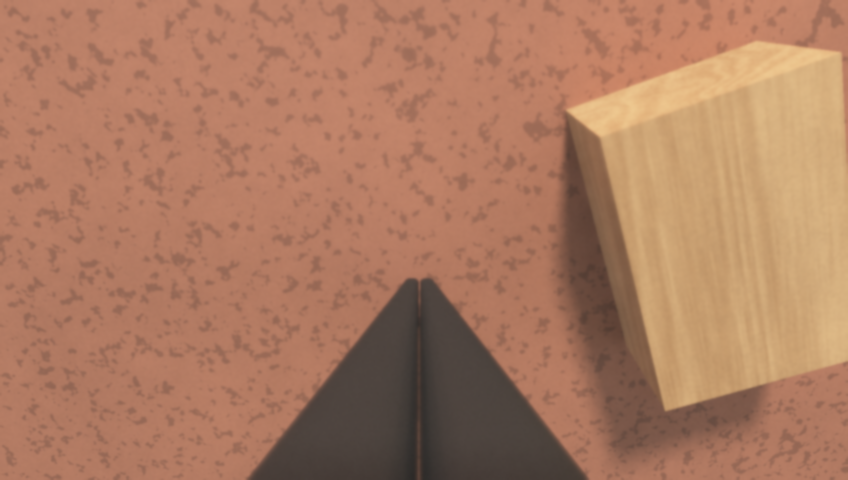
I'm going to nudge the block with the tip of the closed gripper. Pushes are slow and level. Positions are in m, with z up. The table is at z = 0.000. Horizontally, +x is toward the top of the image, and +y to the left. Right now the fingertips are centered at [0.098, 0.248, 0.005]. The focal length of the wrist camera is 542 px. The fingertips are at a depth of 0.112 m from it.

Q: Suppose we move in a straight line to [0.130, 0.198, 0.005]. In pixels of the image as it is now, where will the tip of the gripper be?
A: [688, 160]

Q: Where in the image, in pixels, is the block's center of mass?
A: [709, 232]

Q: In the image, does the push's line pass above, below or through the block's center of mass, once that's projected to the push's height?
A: Above it

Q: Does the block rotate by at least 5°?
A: Yes
